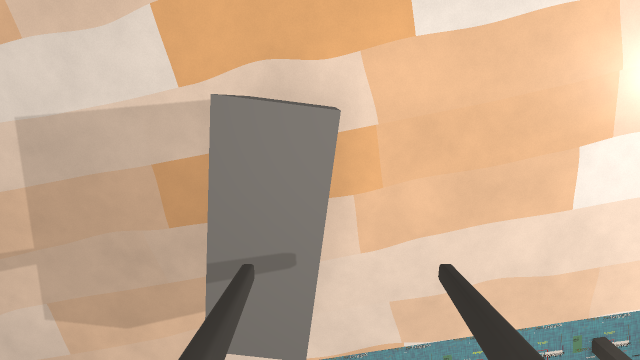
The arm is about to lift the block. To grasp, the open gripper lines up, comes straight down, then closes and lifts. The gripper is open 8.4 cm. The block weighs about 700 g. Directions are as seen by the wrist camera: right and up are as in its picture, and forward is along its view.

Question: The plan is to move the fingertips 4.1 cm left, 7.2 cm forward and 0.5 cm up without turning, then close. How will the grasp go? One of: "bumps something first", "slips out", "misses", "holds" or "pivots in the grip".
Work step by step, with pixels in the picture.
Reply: Open fingertips: (218, 232) and (337, 231)
Their height above the table: 3.8 cm
Way in: clear.
The fingers overlap it by 3.9 cm from their tips.
Width at the pads: 6.6 cm
Once gripped, the pads press on it about 5° from head-on.
Weight: about 700 g
Center of mass: (275, 219), 1.0 cm horizontally from the middle of where it's gripped
The pads can hold that.
Answer: holds
